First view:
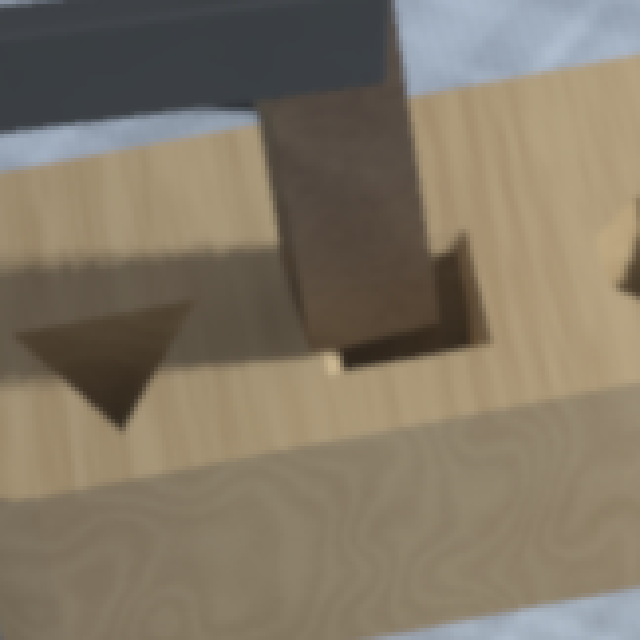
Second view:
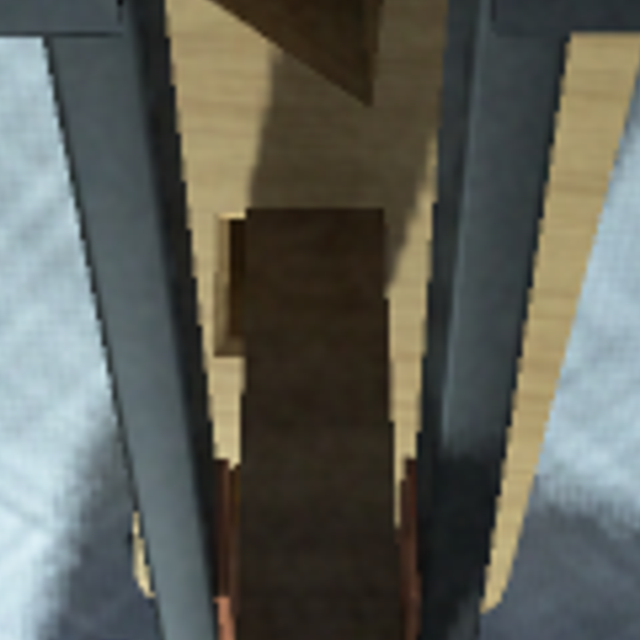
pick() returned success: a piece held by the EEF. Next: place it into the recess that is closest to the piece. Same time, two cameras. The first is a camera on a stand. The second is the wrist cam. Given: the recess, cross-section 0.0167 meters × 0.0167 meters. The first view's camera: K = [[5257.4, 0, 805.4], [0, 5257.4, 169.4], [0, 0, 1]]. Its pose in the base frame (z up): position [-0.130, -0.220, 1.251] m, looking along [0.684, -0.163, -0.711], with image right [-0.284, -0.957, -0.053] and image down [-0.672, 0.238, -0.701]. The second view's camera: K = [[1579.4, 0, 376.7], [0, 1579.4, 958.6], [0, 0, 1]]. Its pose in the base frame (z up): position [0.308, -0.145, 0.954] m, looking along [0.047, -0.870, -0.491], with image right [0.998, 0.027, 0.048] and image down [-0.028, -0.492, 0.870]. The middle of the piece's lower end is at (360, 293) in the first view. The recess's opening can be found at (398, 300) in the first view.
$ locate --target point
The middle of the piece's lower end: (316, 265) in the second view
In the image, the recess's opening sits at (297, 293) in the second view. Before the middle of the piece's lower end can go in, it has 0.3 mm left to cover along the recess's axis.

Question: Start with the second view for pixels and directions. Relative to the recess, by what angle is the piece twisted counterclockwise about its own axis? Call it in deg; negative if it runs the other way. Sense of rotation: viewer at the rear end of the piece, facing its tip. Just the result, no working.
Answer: 5
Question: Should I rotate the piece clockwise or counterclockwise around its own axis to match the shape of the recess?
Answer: Clockwise
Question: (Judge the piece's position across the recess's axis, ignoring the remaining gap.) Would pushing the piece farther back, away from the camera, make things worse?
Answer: No
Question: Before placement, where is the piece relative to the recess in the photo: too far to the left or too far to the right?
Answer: It's too far to the right.
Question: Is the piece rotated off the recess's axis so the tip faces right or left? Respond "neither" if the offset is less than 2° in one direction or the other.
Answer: neither
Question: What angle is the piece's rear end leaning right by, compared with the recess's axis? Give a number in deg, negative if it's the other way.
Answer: -1
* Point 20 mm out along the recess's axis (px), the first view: (379, 185)
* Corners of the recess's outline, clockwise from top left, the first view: (320, 265), (454, 240), (476, 337), (339, 362)
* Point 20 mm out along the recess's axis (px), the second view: (301, 408)
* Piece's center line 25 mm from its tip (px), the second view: (317, 413)
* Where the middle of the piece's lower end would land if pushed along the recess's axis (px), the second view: (316, 263)
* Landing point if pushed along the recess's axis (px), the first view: (361, 295)
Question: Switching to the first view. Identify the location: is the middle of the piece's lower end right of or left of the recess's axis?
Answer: Left
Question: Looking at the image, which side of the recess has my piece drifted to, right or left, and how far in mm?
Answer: Left, 4 mm
